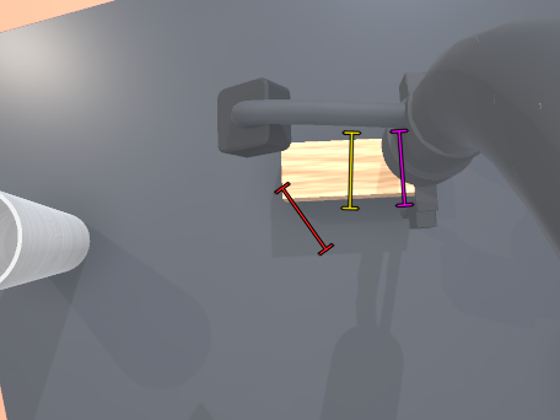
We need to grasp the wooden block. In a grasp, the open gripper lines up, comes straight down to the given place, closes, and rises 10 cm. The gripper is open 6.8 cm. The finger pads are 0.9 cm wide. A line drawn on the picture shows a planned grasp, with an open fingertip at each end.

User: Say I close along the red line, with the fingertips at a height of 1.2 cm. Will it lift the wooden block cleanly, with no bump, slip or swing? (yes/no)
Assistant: no
